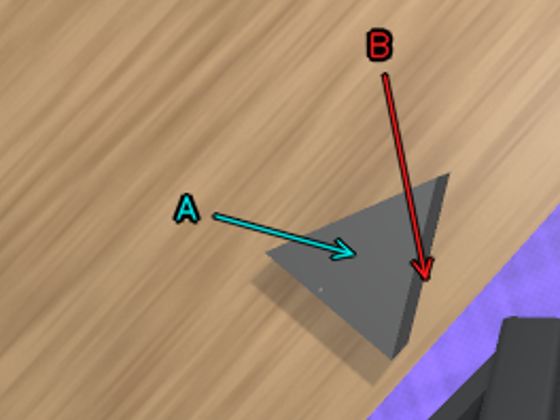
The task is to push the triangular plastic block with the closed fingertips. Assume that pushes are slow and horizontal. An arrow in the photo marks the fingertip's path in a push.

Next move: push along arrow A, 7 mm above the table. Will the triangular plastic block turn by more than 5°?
Yes
